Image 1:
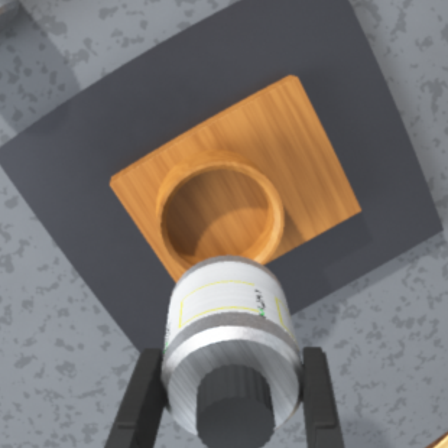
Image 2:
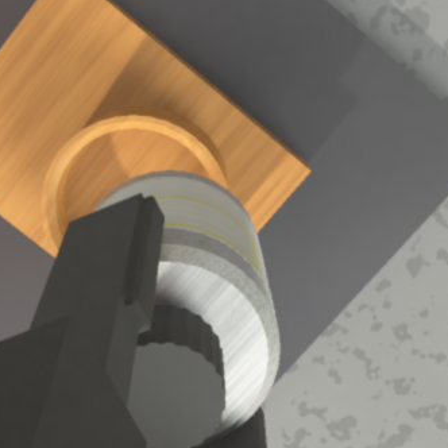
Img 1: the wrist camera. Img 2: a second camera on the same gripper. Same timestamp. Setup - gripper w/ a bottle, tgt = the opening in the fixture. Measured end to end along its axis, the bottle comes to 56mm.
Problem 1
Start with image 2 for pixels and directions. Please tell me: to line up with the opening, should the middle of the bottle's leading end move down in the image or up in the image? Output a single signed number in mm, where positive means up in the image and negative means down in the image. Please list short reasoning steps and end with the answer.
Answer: Leading end at [170, 252], opening at [135, 210]
Gap along the axis ≈ 42.1 mm
Pushed straight in, it lands at [182, 206]
Its miss has a component of 4.9 px up in the image
Scale that way ≈ 3.92 px/mm
Offset = 4.9 / 3.92 = 1.3 mm
=> -1.3
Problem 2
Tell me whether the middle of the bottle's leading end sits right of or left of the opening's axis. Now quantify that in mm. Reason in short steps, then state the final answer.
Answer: Leading end at [170, 252], opening at [135, 210]
Gap along the axis ≈ 42.1 mm
Pushed straight in, it lands at [182, 206]
Its miss has a component of 47.6 px right
Scale that way ≈ 4.01 px/mm
Offset = 47.6 / 4.01 = 11.9 mm
=> Right, 11.9 mm
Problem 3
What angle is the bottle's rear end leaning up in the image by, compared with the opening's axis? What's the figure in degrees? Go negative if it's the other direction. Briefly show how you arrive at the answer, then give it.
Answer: Leading end at [170, 252]
50 mm back along its center line: [163, 377]
If it were straight, that would be at [146, 347]
The difference has a component of 30.7 px down in the image
At about 6.54 px/mm, that's 30.7 / 6.54 = 4.7 mm
Its rear end leans asin(4.7 / 50) = 5° that way, so its leading end points up in the image
=> -5
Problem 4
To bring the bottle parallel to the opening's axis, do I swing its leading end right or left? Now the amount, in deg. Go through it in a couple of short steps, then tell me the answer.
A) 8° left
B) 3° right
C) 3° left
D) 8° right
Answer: Leading end at [170, 252]
50 mm back along its center line: [163, 377]
If it were straight, that would be at [146, 347]
The difference has a component of 16.5 px right
At about 6.99 px/mm, that's 16.5 / 6.99 = 2.4 mm
Its rear end leans asin(2.4 / 50) = 3° that way, so its leading end points left
=> B
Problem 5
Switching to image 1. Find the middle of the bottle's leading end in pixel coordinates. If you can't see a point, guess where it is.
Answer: [227, 305]
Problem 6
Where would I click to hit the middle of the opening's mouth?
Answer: [221, 224]
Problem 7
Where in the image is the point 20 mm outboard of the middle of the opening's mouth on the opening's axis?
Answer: [228, 243]
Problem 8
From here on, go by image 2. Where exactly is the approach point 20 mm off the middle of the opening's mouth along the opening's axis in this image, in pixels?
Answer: [125, 230]
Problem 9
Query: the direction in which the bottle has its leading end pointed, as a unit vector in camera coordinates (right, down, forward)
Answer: [-0.01, -0.32, 0.95]
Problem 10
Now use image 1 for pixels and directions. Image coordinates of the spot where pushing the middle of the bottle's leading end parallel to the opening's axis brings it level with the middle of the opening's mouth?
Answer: [213, 253]
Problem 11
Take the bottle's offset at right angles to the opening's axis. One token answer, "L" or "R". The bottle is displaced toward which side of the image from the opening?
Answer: L
